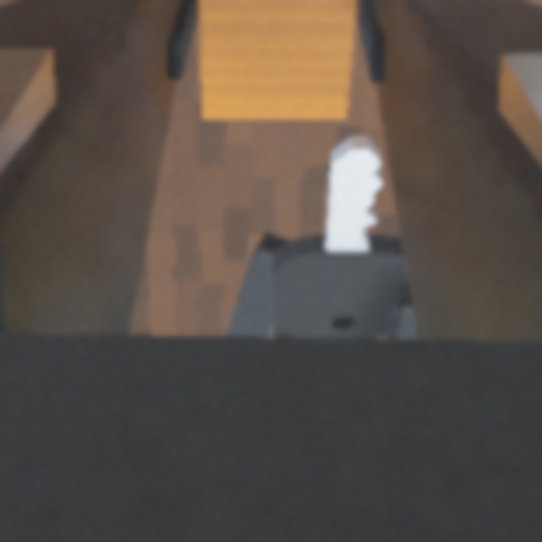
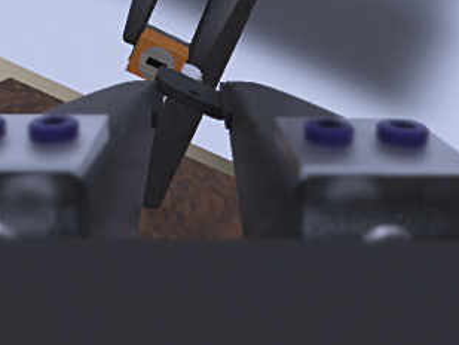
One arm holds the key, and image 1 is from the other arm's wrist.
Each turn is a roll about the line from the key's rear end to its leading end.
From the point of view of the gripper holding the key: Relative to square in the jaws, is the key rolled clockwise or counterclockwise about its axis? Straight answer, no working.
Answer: clockwise
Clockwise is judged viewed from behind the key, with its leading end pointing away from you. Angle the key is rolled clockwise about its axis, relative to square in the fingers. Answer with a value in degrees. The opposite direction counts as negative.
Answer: +25
